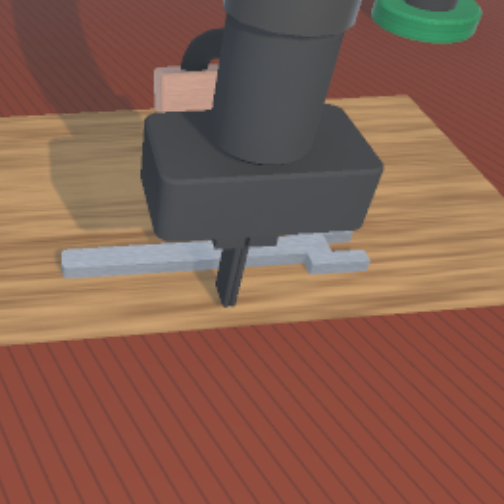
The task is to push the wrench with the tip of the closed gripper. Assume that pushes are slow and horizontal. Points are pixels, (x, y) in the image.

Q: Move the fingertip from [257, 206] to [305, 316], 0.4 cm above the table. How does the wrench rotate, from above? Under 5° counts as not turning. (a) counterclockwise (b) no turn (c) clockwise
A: c

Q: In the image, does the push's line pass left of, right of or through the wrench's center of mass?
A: Right of it

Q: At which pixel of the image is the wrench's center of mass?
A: [224, 254]
